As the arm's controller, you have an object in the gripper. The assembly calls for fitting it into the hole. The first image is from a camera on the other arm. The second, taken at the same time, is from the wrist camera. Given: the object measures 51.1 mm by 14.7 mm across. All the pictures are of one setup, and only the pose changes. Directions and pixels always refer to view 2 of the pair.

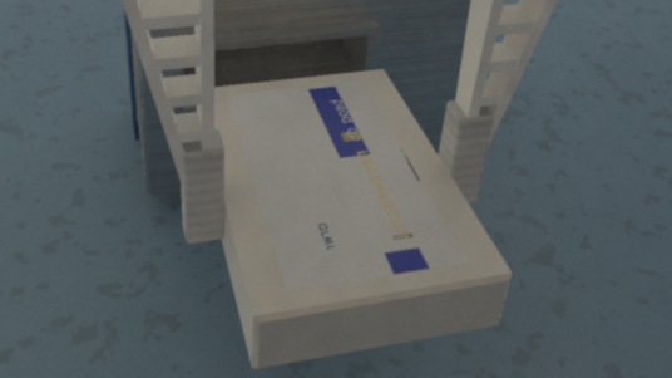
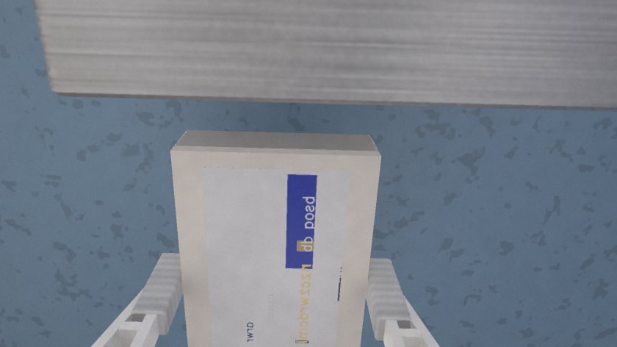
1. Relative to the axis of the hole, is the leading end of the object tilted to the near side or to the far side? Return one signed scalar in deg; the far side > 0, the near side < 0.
0
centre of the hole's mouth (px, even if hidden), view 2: [277, 87]
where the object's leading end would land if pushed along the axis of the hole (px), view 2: [277, 87]
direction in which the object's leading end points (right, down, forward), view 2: [0.03, -0.93, -0.37]

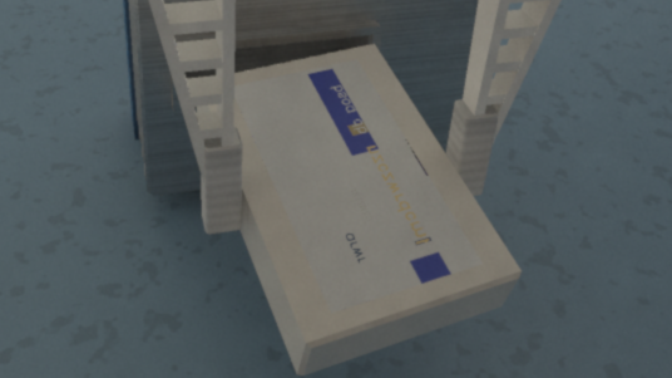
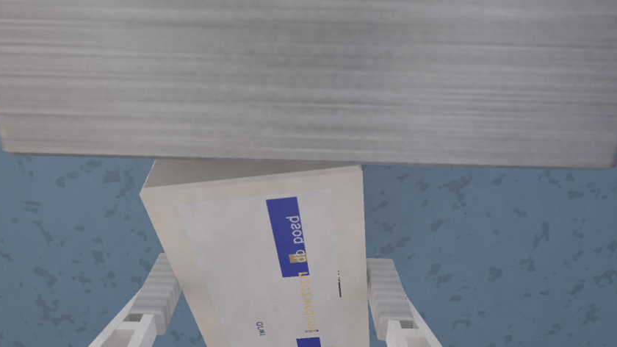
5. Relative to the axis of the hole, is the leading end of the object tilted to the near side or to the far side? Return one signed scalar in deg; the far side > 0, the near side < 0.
-13
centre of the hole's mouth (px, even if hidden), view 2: [250, 128]
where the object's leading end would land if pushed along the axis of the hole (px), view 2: [250, 131]
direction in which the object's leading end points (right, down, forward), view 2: [-0.13, -0.81, -0.57]

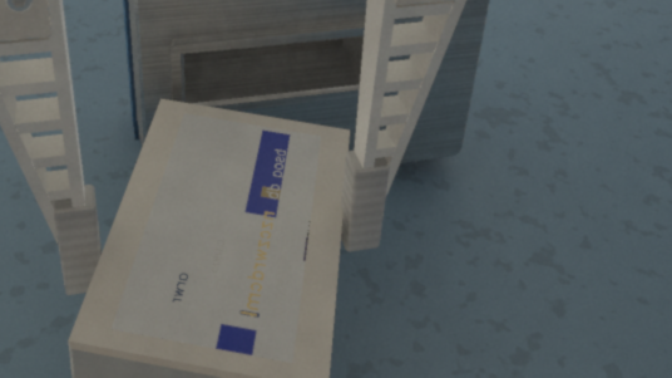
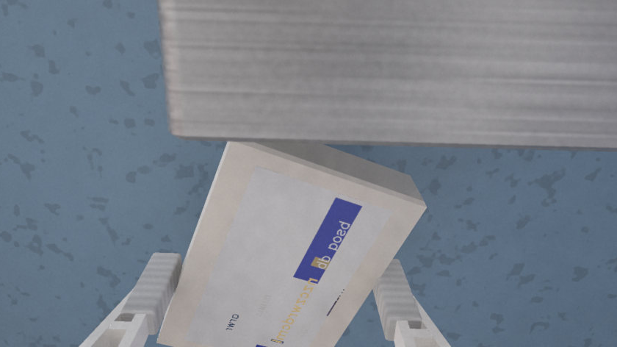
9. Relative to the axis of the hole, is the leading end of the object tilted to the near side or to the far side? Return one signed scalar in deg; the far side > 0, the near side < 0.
-2
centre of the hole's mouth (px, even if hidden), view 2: [385, 115]
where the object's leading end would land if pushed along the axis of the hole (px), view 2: [335, 104]
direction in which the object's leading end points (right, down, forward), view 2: [0.38, -0.82, -0.43]

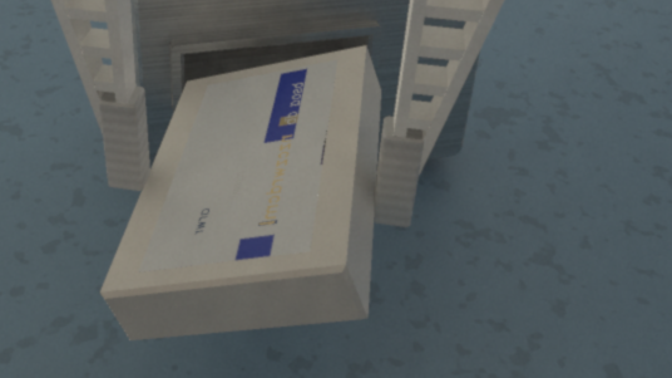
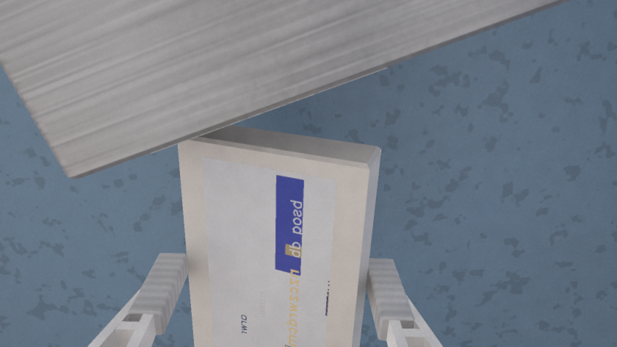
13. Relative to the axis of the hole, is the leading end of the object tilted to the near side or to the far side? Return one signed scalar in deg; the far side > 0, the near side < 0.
-5
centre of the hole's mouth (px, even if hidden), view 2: [268, 101]
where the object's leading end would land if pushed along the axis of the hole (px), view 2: [263, 105]
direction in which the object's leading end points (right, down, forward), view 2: [0.03, -0.93, -0.37]
